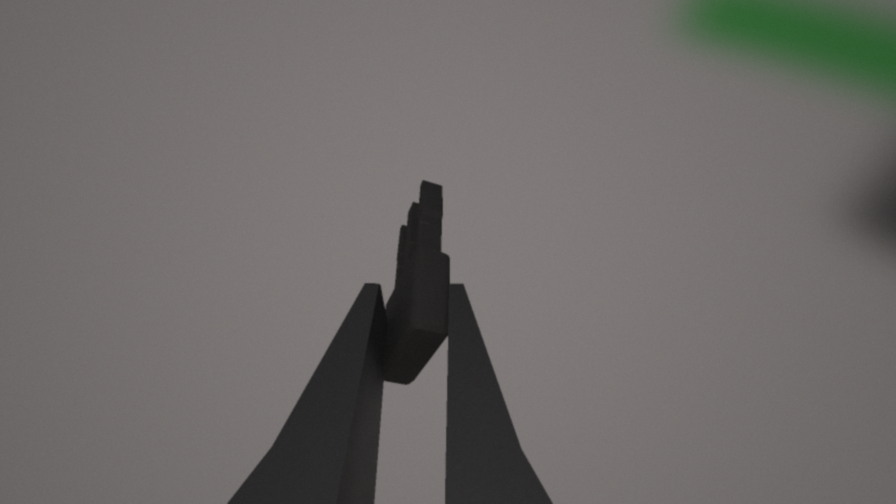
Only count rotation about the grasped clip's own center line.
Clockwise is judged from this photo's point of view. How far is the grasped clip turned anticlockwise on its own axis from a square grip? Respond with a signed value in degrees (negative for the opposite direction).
-22
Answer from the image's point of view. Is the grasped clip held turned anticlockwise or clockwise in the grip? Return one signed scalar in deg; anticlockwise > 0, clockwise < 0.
-22
